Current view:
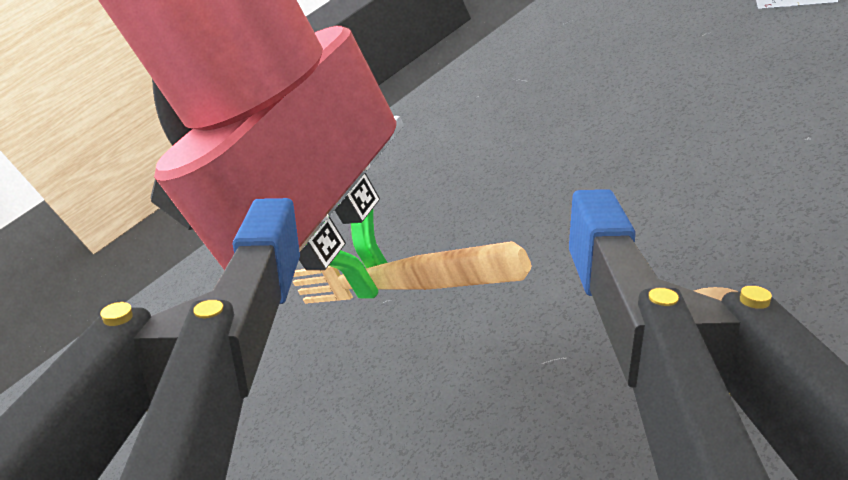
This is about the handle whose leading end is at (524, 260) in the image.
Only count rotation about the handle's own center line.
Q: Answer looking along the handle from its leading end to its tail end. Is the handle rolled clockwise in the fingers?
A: Yes

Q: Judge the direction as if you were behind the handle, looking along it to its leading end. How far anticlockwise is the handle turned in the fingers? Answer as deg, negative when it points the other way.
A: 11
